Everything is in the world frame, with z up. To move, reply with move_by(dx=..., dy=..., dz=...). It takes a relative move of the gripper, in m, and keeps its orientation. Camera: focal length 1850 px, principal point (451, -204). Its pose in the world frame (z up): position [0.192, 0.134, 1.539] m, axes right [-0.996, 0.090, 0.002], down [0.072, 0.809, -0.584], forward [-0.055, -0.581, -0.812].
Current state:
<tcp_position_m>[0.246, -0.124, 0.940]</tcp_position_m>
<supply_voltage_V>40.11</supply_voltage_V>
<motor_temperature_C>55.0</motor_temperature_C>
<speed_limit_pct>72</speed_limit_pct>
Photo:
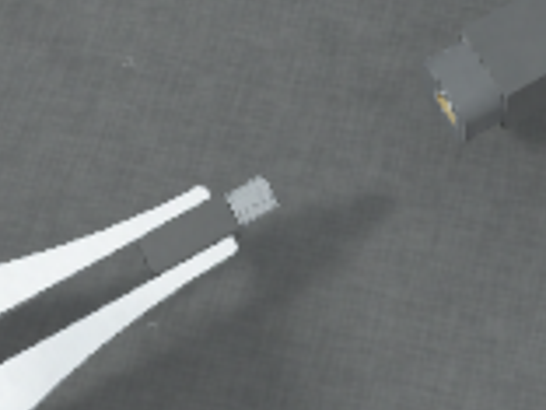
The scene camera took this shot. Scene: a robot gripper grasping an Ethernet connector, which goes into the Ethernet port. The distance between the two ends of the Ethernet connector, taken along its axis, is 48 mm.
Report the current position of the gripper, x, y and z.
[0.246, -0.124, 0.940]

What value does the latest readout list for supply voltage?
40.11 V
